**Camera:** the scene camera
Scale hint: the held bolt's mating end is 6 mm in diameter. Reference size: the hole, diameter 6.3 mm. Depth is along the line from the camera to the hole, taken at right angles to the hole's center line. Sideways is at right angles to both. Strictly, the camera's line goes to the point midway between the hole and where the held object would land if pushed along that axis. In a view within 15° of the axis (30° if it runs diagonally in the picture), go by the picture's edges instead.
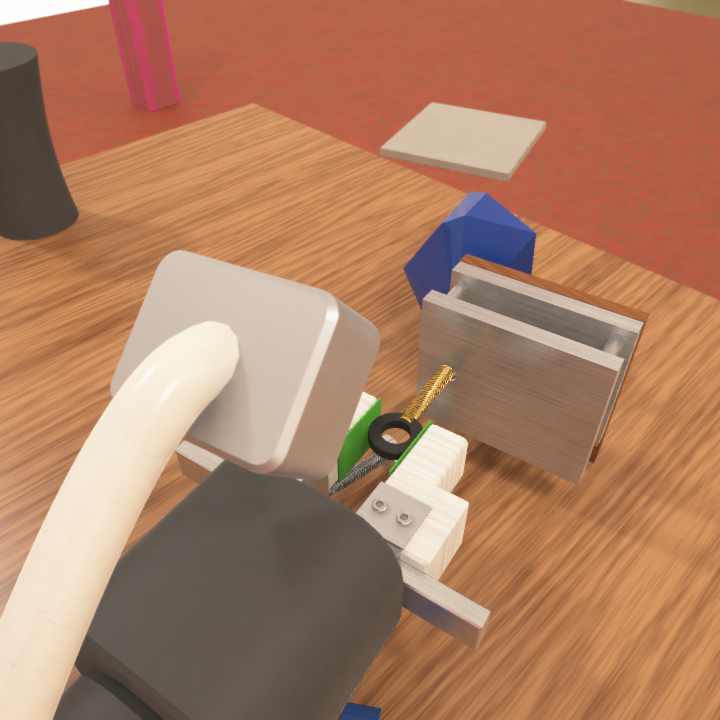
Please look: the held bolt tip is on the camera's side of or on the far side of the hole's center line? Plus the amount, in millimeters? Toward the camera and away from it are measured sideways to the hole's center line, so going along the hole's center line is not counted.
Camera's side, 1.8 mm

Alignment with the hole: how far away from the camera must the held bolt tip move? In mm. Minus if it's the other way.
1.8
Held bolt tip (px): (447, 370)
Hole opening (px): (448, 373)
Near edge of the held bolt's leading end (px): (450, 366)
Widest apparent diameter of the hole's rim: 17 px
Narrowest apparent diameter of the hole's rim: 11 px
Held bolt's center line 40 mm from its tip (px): (392, 439)
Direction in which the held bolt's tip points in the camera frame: [0.54, -0.56, 0.63]
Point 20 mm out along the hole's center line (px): (421, 404)
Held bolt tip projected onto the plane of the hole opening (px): (448, 369)
